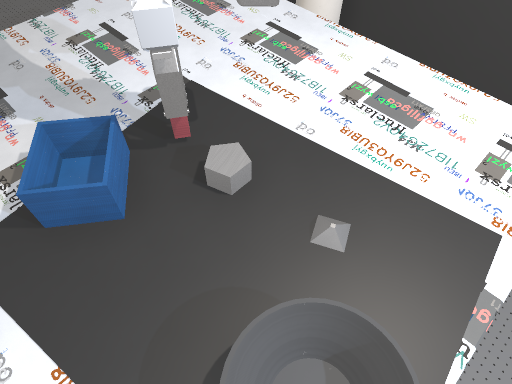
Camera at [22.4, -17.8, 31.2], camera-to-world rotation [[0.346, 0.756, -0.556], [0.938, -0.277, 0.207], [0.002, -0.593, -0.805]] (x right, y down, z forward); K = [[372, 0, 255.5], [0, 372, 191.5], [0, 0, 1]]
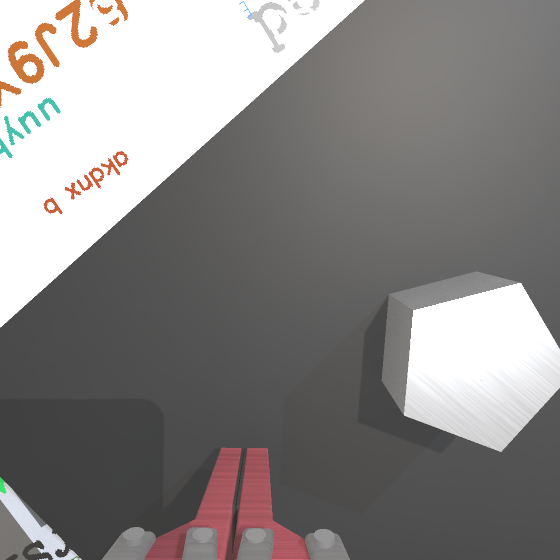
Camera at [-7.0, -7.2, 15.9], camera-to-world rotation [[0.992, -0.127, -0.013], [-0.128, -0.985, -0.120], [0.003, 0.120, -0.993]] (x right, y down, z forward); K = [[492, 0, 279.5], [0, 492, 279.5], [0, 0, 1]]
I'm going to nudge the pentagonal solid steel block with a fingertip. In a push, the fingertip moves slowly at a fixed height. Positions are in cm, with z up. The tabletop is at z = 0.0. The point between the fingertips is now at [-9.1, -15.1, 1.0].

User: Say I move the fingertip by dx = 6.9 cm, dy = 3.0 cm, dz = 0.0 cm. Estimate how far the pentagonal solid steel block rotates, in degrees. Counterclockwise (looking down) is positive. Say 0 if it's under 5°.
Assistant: 0
